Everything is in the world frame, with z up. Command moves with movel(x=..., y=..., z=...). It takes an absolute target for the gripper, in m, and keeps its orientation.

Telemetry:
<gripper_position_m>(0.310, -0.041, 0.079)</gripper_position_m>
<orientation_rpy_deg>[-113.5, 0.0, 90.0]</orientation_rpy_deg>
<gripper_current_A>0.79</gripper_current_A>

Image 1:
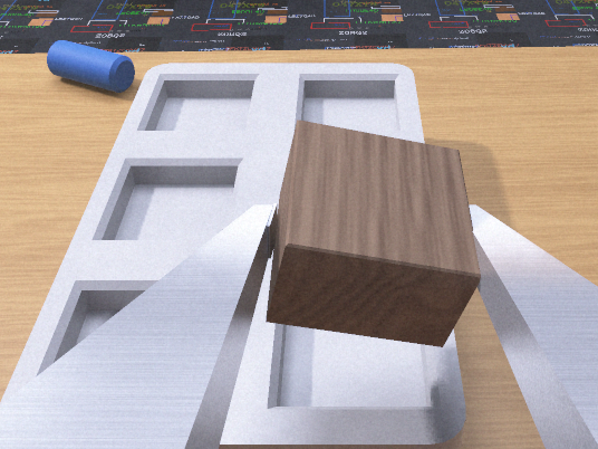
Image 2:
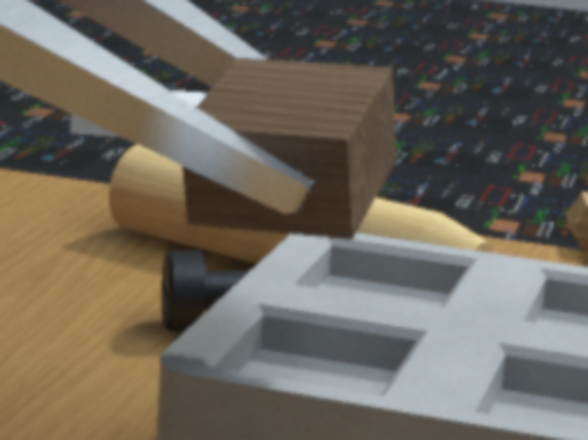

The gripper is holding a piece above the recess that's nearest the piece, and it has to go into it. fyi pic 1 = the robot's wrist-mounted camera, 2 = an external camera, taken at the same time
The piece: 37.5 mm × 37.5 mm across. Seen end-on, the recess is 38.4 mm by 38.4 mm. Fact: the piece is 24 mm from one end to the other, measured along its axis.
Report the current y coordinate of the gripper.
-0.041 m

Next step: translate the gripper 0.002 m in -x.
movel(x=0.308, y=-0.041, z=0.079)
